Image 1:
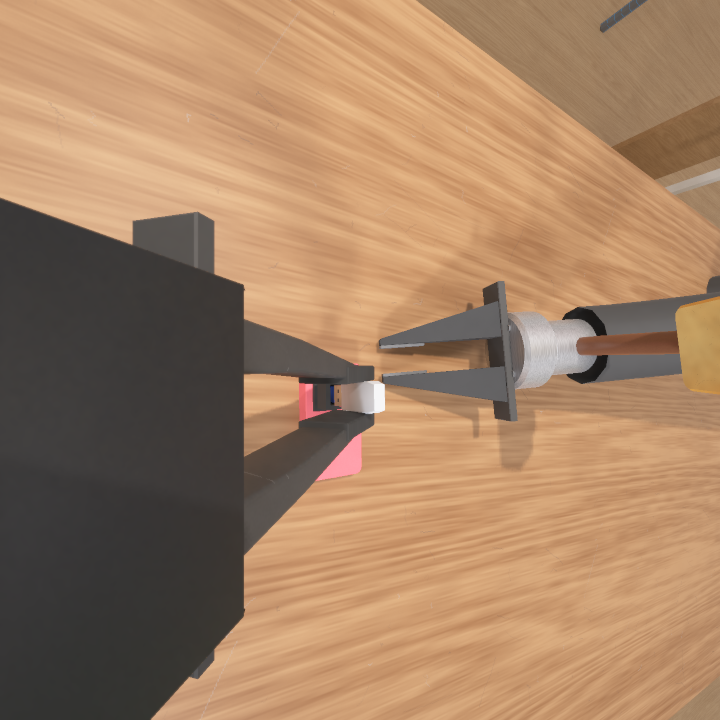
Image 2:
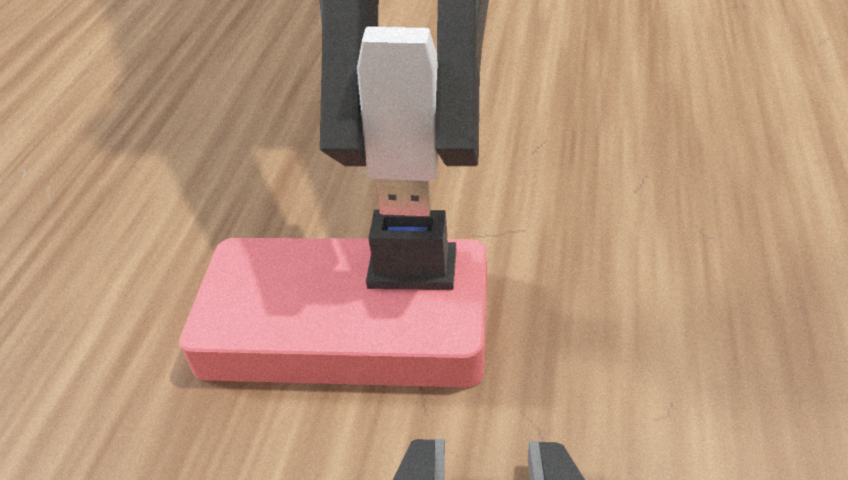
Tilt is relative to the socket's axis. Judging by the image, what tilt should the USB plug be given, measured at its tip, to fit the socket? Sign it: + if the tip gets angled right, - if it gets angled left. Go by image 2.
2.7°
